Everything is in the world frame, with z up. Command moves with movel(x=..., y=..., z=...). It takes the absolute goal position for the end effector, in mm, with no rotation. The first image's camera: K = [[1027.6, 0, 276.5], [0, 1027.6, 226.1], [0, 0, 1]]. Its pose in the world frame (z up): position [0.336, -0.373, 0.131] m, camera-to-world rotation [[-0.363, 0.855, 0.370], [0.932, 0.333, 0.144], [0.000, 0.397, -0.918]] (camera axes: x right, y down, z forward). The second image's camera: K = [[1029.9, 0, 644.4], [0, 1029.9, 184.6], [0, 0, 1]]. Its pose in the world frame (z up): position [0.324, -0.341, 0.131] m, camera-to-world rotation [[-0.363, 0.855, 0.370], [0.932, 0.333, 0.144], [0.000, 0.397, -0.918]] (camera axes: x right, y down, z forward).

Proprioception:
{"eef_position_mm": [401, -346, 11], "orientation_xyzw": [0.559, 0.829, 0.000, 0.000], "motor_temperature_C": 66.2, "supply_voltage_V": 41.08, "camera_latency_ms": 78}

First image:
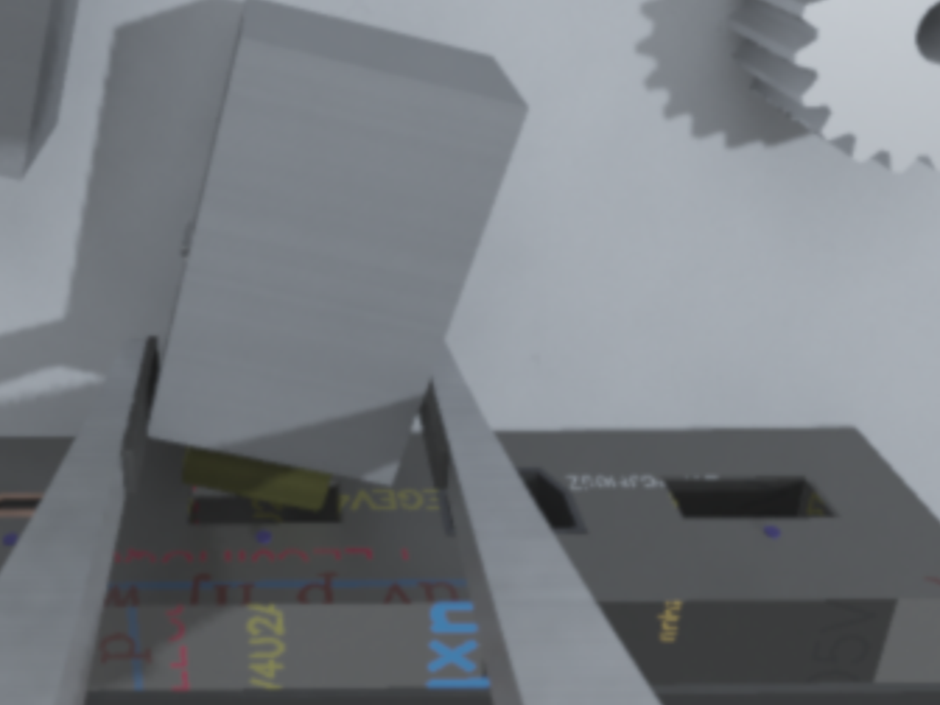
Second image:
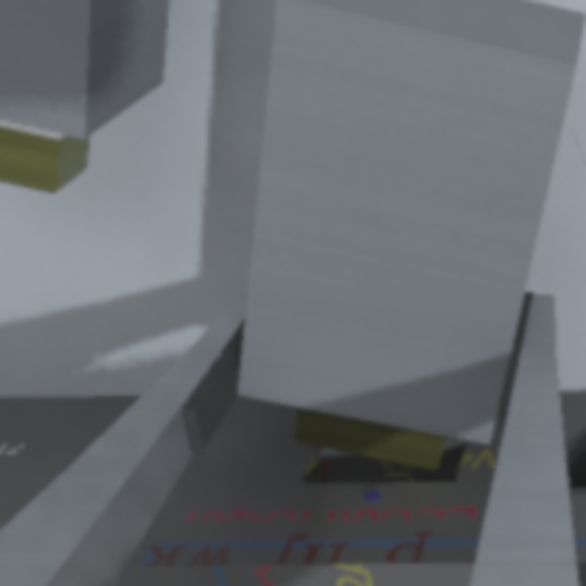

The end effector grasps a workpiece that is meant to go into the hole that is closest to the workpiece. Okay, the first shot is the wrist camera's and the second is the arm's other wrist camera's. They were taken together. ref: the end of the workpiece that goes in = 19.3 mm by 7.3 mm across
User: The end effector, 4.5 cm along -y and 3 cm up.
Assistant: movel(x=401, y=-391, z=41)
